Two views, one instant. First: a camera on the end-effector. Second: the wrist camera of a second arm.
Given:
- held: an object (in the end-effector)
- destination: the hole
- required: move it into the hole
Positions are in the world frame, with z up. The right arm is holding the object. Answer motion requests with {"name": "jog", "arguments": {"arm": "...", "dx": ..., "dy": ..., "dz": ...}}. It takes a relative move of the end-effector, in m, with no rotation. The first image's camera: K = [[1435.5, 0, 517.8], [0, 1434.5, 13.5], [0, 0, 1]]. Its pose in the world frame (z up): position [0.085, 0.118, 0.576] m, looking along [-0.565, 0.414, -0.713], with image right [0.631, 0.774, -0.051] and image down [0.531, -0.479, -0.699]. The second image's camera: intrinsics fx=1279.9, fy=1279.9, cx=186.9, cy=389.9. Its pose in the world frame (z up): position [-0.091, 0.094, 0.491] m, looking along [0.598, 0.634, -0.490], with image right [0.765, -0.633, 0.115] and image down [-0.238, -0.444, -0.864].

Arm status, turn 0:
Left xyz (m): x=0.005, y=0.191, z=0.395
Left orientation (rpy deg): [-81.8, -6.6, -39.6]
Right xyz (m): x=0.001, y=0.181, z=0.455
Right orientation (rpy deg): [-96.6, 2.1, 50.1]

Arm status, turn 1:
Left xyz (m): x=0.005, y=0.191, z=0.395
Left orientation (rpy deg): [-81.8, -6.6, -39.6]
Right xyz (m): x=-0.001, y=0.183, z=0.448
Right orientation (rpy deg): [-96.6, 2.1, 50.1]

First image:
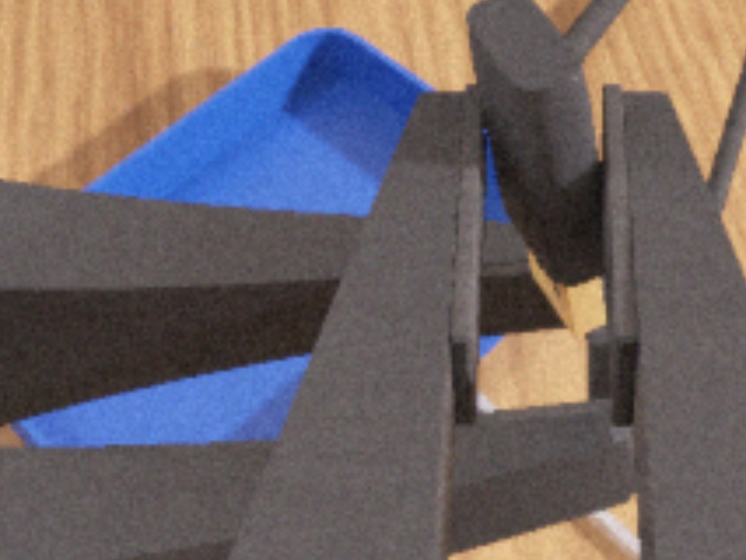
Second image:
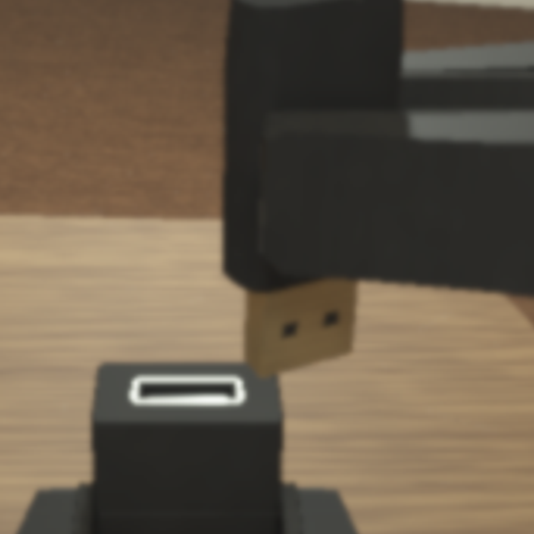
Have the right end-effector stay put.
{"name": "jog", "arguments": {"arm": "right", "dx": 0.000, "dy": 0.000, "dz": 0.000}}

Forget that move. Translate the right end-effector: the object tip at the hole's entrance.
{"name": "jog", "arguments": {"arm": "right", "dx": -0.002, "dy": 0.015, "dz": -0.011}}

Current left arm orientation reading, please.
[-81.8, -6.6, -39.6]
